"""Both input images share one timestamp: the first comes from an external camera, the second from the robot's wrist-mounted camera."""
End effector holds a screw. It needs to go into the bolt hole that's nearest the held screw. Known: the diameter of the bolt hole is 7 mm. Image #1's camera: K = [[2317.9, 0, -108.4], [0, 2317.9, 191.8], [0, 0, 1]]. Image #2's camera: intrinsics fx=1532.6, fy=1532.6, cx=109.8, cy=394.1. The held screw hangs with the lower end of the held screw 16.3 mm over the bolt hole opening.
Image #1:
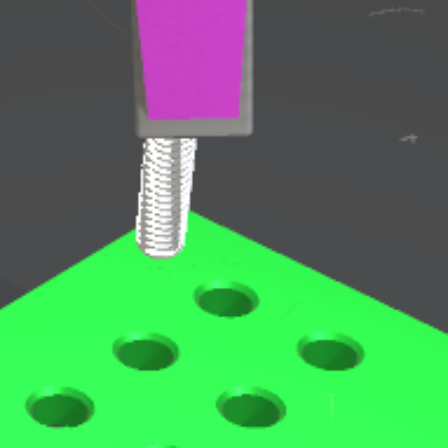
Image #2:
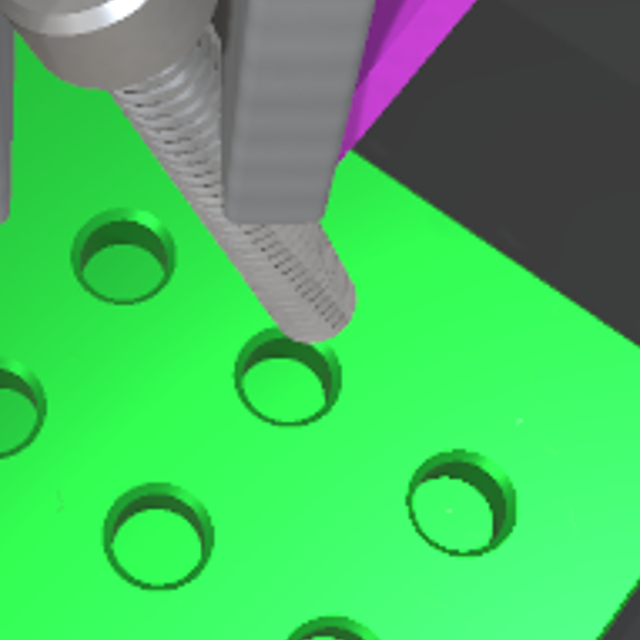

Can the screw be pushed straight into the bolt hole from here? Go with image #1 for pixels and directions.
No. Tilt the screw's rear end 20° away from the camera, pivoting on its tip. Shift the screw 1 mm left. Then guide it straight in.
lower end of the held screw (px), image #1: (160, 241)
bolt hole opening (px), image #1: (145, 350)
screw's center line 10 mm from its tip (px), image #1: (165, 190)
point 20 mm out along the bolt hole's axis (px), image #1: (156, 216)
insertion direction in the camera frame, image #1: [-0.01, 0.85, 0.53]
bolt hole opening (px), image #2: (288, 376)
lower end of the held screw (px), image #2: (315, 304)
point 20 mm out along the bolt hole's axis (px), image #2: (319, 273)
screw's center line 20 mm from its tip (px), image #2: (234, 176)
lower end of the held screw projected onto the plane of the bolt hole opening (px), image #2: (289, 384)
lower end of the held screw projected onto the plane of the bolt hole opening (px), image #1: (151, 350)

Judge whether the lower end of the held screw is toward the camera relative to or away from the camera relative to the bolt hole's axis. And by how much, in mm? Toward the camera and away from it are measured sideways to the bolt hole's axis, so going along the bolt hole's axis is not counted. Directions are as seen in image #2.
toward, 1 mm

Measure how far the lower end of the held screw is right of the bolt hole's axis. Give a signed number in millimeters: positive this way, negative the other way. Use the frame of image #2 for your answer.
0
